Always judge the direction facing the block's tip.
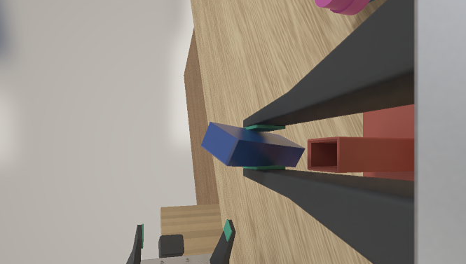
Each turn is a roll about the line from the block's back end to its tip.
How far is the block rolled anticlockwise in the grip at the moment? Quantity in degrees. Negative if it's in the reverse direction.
28
